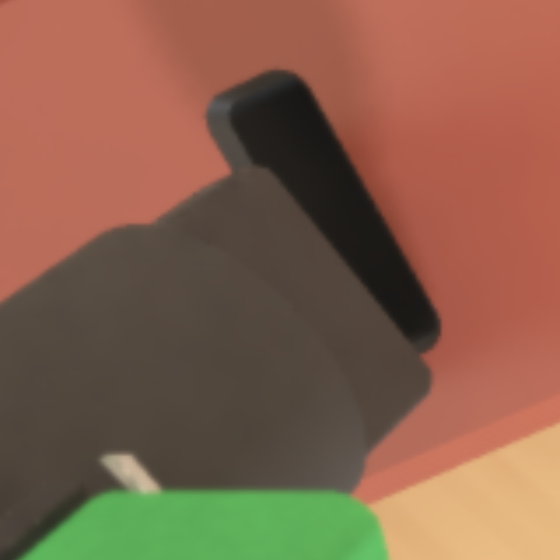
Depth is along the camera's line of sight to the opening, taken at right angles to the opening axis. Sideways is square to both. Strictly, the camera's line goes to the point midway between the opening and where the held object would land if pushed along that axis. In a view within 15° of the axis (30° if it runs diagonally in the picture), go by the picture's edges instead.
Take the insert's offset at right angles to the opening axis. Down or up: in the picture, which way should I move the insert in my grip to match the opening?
up

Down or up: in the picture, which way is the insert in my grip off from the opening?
down

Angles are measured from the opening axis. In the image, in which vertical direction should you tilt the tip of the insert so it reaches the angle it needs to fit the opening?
Down

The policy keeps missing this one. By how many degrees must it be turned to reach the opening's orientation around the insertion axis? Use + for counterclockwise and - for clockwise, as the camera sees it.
-3°

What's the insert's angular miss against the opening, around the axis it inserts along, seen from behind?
3 degrees counterclockwise

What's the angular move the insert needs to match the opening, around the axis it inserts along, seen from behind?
3 degrees clockwise
